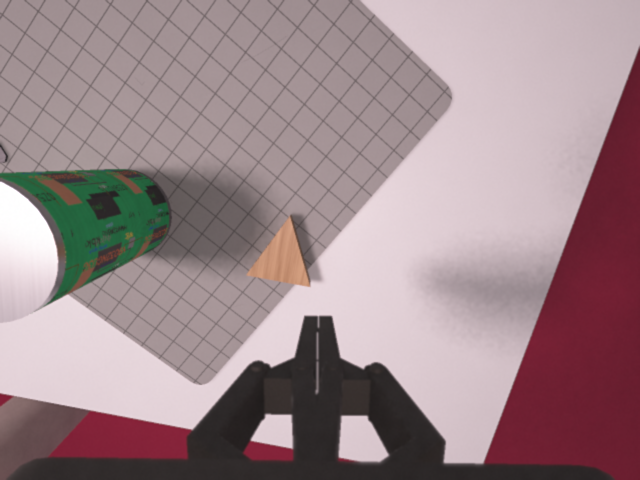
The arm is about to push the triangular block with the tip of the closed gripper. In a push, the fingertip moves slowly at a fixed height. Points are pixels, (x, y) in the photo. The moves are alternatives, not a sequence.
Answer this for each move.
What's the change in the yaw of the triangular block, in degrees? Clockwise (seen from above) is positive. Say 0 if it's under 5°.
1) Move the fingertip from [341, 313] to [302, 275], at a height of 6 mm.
0
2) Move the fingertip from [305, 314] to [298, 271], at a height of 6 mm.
-19
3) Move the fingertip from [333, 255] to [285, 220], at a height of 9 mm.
-23
